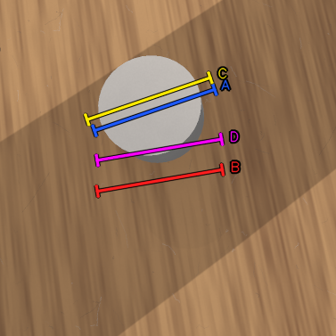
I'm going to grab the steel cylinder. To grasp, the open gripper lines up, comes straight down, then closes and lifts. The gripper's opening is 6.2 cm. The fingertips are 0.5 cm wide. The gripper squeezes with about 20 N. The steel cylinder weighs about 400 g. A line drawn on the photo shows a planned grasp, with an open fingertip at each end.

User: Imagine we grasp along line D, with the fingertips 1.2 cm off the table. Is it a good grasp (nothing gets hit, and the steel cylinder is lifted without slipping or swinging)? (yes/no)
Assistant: no
